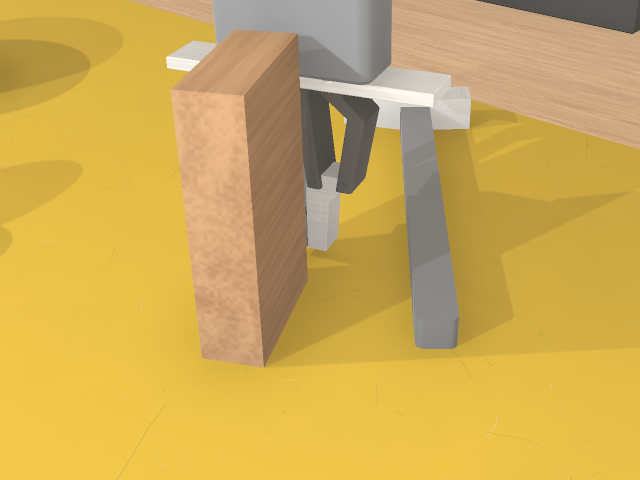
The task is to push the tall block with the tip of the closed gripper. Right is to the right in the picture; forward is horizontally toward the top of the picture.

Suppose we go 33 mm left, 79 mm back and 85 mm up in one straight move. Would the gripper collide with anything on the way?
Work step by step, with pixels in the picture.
Path of the gripper's tip: [310, 238] to [213, 155]
Height above the table: 9 mm to 95 mm
After 9 mm, the body of the gripper hits the tall block at [299, 65].
Answer: Yes.
